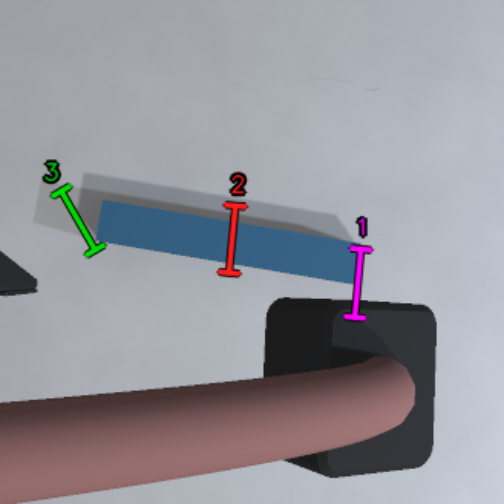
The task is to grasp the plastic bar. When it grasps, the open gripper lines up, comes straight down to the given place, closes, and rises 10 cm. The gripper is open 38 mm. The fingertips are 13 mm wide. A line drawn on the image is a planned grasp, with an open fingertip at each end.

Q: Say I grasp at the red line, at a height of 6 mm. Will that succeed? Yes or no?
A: Yes
